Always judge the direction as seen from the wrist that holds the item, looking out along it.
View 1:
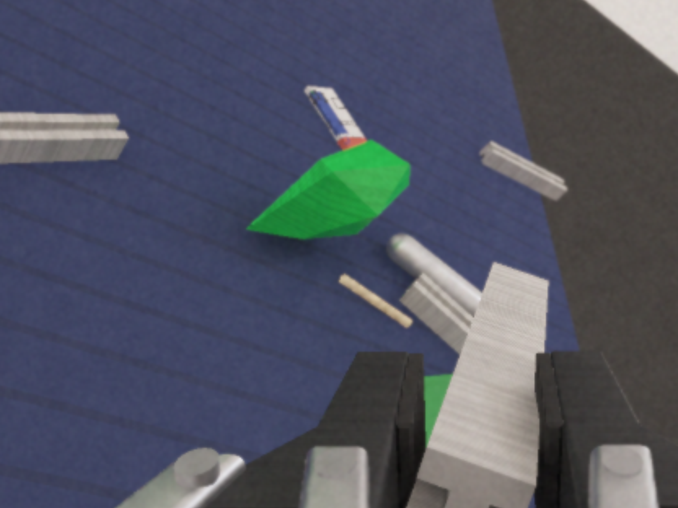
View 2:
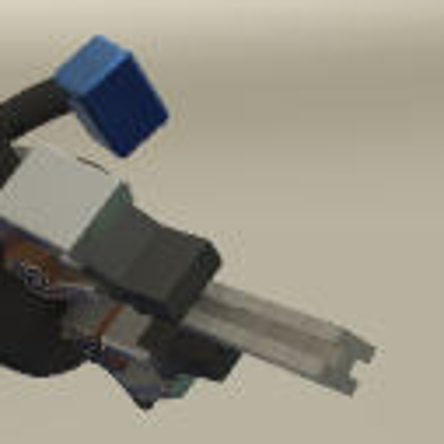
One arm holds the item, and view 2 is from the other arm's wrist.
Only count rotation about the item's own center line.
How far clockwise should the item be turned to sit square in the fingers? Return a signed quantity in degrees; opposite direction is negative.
-18

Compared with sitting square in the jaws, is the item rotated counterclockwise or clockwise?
clockwise
